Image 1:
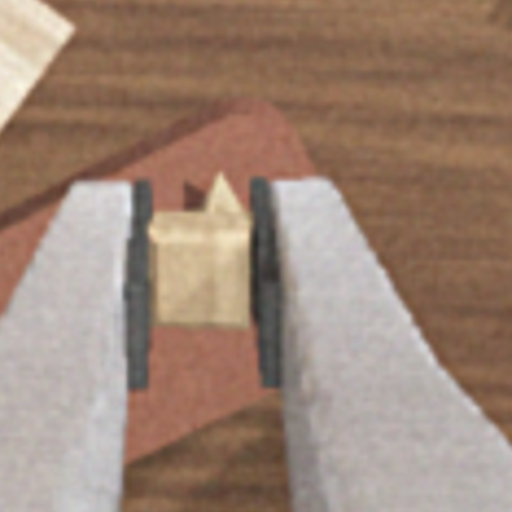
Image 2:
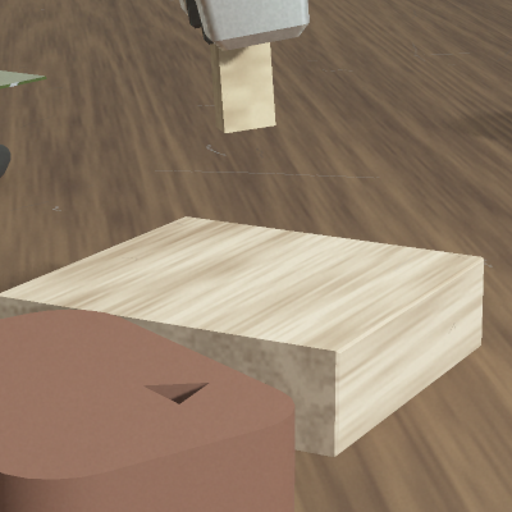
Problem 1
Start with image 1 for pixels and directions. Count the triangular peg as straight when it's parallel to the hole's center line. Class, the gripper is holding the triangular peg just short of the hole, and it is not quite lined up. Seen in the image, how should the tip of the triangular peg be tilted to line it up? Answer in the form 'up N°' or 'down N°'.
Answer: down 3°
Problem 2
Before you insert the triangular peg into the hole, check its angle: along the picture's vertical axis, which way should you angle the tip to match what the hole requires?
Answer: Down
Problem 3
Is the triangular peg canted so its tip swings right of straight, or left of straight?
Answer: Right
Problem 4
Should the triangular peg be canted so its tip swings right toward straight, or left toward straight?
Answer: Left
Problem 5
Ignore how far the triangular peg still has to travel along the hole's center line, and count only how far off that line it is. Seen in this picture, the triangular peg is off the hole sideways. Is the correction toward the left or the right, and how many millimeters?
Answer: Toward the left, 2.3 mm
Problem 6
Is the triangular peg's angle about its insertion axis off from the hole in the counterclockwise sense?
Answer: No.
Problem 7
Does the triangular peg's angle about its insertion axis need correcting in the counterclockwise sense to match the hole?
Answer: Yes.
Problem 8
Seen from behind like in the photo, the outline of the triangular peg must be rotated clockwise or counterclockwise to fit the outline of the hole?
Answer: counterclockwise
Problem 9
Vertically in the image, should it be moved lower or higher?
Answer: Lower
